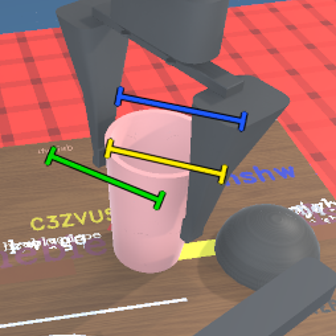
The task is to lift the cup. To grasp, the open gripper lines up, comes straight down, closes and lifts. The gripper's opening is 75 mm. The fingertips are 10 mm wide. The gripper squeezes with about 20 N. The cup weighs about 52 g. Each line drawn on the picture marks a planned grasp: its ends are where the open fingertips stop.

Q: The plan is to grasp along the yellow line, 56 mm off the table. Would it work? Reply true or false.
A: false
